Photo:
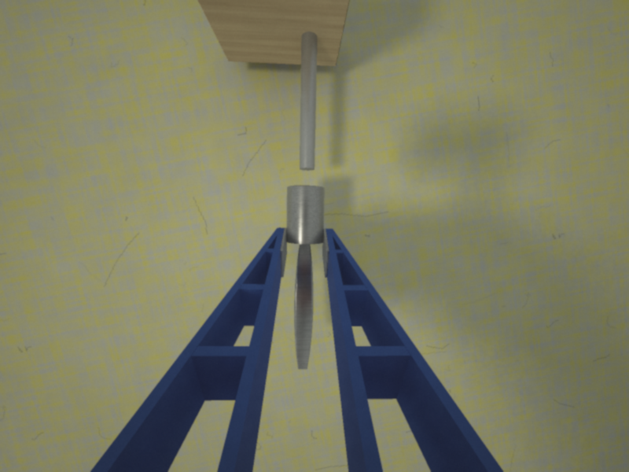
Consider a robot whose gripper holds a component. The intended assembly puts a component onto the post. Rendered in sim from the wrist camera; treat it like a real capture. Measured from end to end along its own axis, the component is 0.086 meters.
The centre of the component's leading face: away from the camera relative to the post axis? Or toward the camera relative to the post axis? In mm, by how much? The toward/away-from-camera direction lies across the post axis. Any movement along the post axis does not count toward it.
Hard to tell from this view: probably between 10.0 mm toward and 1.0 mm away. A closer look or another angle would help.
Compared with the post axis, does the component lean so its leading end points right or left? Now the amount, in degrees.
0.0°
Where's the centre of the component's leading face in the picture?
(305, 187)
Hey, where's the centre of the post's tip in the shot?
(307, 169)
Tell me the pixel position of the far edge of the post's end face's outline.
(306, 170)
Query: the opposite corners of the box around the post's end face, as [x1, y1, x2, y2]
[299, 167, 314, 170]
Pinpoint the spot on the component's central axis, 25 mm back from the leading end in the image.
(304, 242)
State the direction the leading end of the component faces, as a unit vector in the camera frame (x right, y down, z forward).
[0.02, -1.00, -0.09]
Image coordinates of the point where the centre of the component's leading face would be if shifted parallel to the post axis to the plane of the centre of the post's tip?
(306, 168)
